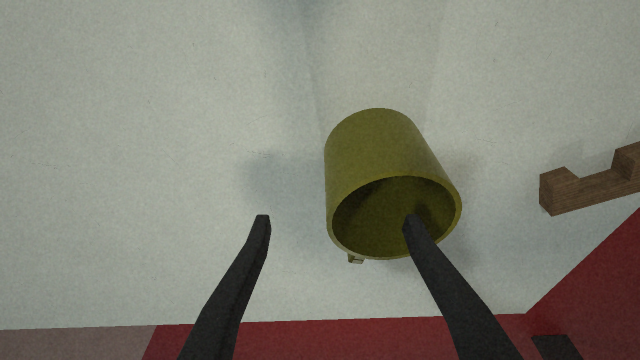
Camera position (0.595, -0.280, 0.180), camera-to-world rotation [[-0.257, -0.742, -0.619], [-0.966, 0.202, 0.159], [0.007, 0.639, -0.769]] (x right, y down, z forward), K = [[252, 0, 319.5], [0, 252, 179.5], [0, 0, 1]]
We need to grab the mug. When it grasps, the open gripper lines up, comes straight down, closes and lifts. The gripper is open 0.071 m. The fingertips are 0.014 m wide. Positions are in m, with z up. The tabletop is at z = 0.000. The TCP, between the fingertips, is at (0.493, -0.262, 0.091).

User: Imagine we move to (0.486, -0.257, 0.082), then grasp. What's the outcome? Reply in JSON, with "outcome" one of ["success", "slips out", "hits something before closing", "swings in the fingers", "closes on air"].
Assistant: {"outcome": "closes on air"}
